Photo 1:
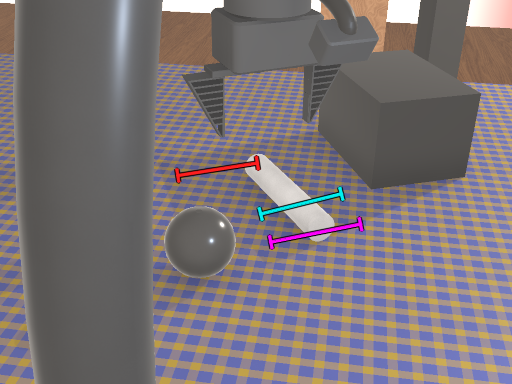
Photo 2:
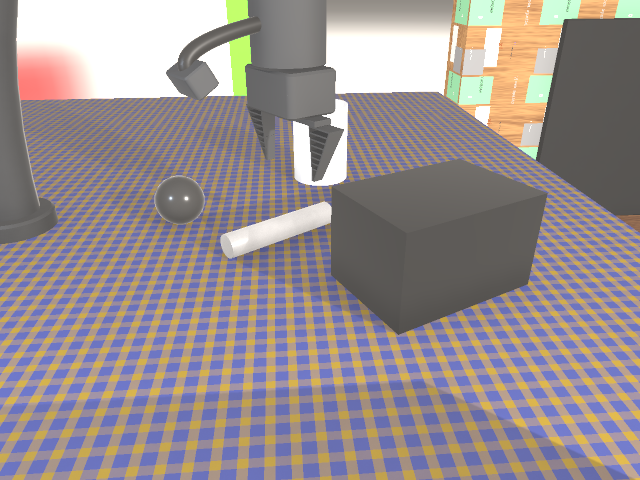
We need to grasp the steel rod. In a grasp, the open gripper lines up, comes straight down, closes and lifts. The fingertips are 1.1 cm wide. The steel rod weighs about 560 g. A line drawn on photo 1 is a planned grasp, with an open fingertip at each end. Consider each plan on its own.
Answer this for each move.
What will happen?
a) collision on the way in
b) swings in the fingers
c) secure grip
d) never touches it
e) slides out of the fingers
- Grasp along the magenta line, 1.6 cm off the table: d
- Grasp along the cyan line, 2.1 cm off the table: e
